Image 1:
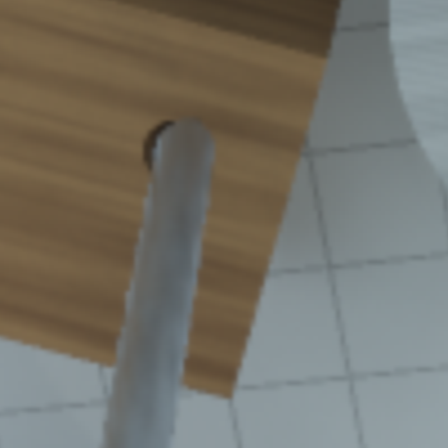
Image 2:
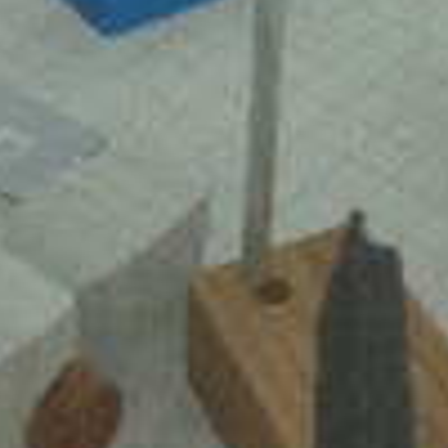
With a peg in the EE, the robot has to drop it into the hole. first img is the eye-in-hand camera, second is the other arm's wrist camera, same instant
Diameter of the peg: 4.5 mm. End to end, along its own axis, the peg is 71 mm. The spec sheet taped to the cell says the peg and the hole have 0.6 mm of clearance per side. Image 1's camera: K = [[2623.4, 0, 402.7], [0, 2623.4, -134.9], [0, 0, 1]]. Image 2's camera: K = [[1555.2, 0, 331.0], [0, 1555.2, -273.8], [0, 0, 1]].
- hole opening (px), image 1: (179, 153)
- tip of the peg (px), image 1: (189, 130)
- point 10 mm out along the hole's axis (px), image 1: (159, 211)
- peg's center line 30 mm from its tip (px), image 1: (150, 357)
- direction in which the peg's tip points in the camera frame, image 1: [0.01, -0.41, 0.91]
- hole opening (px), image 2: (273, 291)
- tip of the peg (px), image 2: (253, 285)
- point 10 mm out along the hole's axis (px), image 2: (274, 242)
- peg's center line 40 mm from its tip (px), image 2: (267, 61)
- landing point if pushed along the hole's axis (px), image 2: (253, 296)
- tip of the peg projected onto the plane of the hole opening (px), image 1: (193, 118)
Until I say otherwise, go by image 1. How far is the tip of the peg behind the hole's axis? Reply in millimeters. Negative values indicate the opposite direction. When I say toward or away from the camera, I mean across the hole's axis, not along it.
-3
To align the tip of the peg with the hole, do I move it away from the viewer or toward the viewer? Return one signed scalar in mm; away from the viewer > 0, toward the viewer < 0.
3
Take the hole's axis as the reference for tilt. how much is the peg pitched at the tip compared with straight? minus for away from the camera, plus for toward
+4°
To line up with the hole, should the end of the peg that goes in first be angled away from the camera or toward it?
away
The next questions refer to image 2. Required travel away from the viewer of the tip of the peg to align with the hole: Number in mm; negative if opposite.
1
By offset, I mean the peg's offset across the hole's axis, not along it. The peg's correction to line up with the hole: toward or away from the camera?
Away
